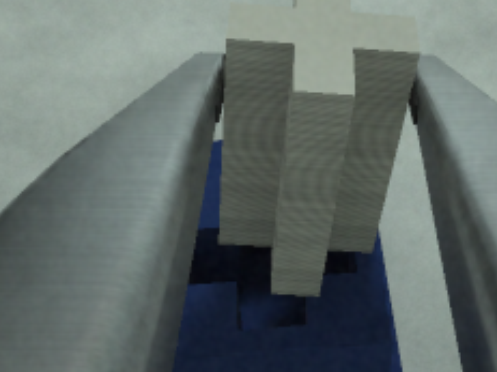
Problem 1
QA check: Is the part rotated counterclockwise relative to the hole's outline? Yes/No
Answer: No
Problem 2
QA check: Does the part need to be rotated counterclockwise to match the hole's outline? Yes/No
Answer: Yes
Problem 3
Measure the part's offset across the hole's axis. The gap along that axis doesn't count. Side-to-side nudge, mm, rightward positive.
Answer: -6.4 mm
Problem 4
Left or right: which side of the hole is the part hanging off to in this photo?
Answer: right
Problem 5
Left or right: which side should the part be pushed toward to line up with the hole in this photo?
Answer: left
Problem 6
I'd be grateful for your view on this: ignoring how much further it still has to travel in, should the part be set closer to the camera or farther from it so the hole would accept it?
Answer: closer
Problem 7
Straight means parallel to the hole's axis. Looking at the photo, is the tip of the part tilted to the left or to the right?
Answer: To the left.
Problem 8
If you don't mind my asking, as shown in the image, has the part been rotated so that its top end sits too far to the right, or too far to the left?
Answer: Its top end sits 6.2° too far to the right.
